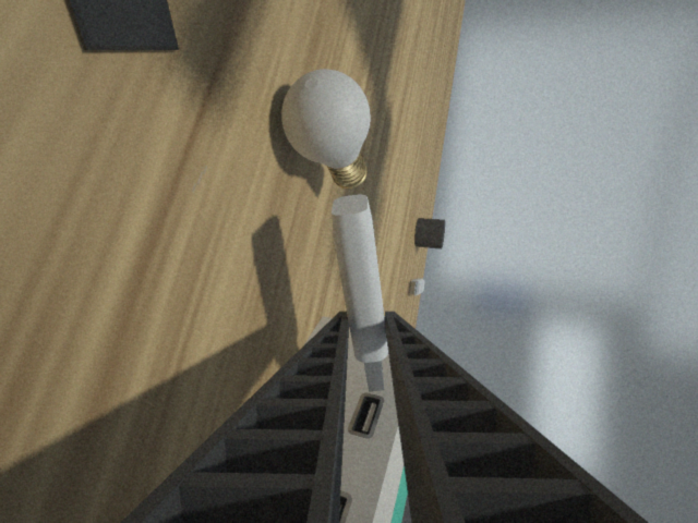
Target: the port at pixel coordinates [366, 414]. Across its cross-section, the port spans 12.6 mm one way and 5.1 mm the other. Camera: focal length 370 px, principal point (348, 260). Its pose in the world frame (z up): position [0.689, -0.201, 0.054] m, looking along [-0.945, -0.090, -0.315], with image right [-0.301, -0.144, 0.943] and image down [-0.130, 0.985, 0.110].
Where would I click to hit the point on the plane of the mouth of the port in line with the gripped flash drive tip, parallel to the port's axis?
(376, 391)
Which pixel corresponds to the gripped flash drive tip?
(375, 376)
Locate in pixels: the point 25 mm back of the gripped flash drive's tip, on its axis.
(365, 306)
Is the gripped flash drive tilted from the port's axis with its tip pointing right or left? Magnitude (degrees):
5 degrees right
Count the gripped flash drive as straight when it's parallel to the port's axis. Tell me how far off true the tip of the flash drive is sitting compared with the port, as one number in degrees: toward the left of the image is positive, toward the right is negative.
-5°
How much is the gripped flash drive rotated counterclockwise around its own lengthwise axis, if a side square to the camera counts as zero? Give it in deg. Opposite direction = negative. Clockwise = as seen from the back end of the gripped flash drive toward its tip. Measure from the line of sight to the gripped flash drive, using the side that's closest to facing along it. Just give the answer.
-4
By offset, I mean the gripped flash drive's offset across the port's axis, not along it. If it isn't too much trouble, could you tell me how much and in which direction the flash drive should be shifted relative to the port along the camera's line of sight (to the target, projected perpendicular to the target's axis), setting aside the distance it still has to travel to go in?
8.2 mm toward the camera
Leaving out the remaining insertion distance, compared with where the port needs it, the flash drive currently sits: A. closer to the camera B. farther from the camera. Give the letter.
B
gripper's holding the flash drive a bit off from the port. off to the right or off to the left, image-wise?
to the right
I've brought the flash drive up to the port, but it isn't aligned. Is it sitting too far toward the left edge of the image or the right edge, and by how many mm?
The right edge, 3.1 mm
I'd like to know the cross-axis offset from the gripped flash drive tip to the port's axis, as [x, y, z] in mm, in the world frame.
[7.1, 5.0, -0.4]
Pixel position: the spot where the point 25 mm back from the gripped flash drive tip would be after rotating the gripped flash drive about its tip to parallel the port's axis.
(373, 307)
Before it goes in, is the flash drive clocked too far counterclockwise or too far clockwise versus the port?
counterclockwise
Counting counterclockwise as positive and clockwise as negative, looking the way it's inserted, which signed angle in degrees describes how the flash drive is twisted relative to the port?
18°
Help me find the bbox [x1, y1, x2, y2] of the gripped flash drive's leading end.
[367, 361, 384, 392]
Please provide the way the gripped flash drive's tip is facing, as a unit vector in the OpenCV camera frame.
[0.14, 0.88, 0.44]
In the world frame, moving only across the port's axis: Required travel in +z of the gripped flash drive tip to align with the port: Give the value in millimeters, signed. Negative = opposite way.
-0.4
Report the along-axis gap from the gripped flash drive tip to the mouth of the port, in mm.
6.4
